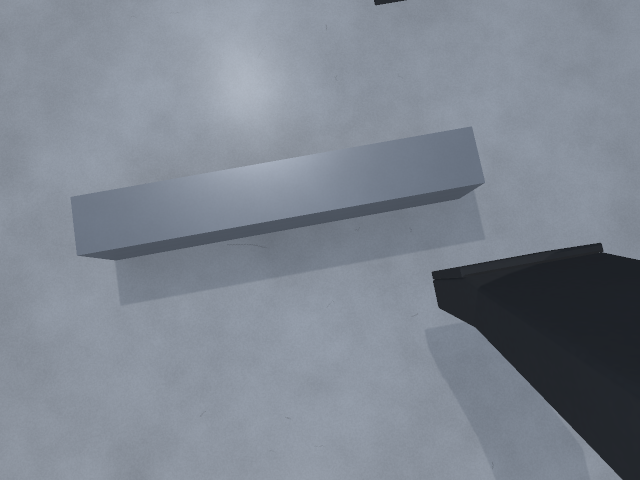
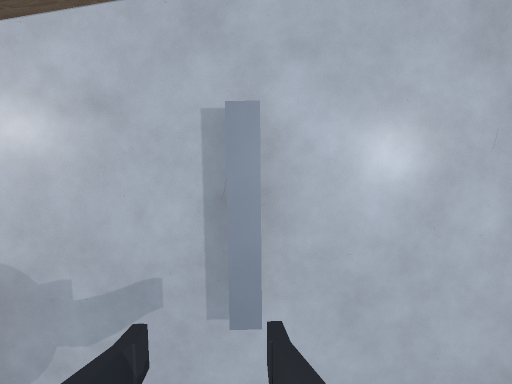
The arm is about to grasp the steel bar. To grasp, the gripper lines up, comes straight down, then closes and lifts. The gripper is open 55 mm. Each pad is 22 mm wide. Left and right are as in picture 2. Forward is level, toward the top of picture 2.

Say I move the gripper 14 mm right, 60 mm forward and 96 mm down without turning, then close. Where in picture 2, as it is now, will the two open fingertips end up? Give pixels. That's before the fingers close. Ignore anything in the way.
(205, 194) and (277, 193)

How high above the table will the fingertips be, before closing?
21 mm

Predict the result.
It's held firmly, and lifts cleanly.
